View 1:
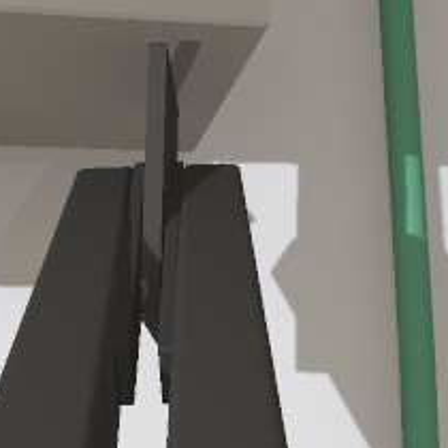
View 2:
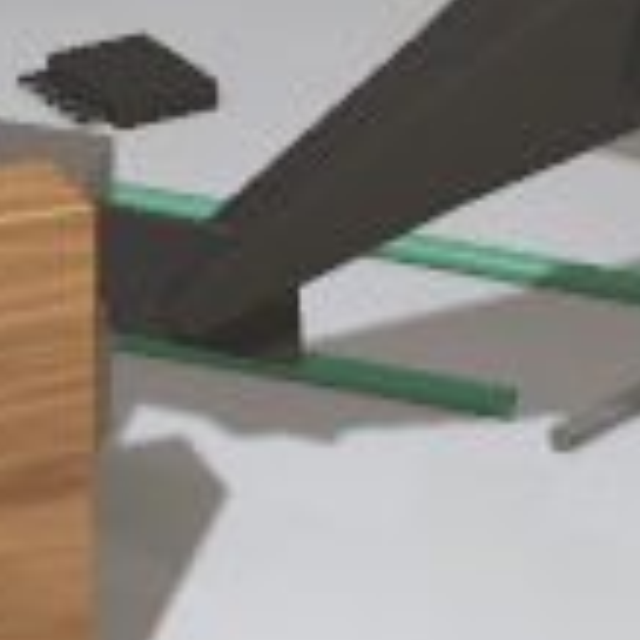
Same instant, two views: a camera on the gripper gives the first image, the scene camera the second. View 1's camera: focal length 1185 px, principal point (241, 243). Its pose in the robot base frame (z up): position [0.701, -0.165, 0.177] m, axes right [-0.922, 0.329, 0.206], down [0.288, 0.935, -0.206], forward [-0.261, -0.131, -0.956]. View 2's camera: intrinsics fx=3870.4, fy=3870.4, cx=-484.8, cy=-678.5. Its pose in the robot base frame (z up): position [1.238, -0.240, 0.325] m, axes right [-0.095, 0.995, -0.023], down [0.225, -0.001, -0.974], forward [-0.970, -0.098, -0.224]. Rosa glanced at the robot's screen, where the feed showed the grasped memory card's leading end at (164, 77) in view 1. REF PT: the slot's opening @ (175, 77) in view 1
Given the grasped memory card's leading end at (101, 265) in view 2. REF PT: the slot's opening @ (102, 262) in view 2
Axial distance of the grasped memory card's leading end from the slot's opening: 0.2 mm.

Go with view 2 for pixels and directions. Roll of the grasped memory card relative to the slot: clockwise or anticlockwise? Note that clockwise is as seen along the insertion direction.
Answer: Anticlockwise

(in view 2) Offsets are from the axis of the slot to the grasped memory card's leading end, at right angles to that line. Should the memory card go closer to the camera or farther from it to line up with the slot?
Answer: Farther

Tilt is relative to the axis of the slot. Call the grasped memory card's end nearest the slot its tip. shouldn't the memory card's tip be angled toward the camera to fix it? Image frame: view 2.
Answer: yes

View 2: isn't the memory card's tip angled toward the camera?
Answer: no

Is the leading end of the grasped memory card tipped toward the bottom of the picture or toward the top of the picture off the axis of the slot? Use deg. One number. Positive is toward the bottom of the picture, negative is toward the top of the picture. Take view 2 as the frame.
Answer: -1.5
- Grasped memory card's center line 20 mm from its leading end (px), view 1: (160, 234)
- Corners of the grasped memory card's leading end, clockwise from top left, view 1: (148, 42), (166, 42), (178, 108), (163, 108)
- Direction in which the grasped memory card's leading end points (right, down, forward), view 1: [0.01, -0.98, 0.20]
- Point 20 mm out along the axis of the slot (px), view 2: (225, 283)
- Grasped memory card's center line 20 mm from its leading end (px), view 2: (223, 289)
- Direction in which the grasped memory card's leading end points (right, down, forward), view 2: [-0.90, -0.09, 0.43]
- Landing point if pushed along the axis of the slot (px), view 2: (99, 265)
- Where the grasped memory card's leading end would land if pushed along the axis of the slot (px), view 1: (164, 76)
